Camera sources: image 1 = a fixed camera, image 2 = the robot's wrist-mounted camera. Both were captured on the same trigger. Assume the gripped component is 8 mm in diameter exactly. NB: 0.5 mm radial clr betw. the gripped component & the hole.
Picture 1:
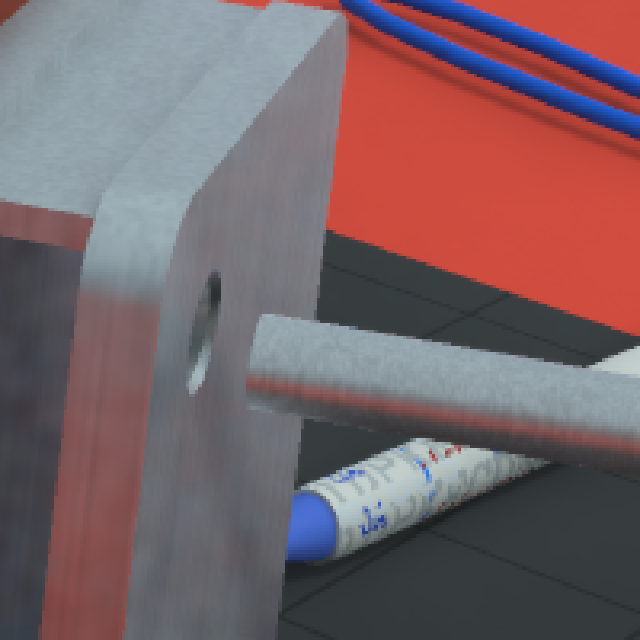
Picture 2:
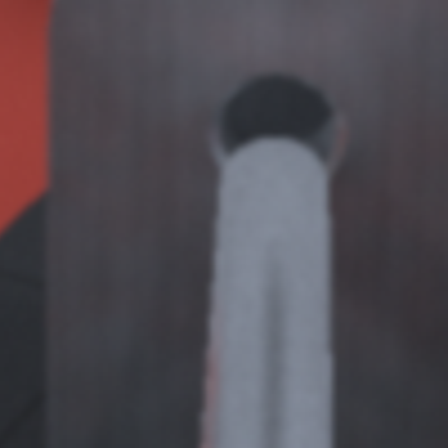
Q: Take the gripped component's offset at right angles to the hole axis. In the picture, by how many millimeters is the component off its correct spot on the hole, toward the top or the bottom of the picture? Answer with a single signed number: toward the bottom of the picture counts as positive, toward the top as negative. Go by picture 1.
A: +2 mm

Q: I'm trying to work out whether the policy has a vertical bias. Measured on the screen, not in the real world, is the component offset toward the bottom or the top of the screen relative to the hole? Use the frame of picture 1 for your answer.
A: Bottom

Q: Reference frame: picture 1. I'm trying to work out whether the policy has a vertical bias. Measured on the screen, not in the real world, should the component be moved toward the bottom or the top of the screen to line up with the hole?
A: Top
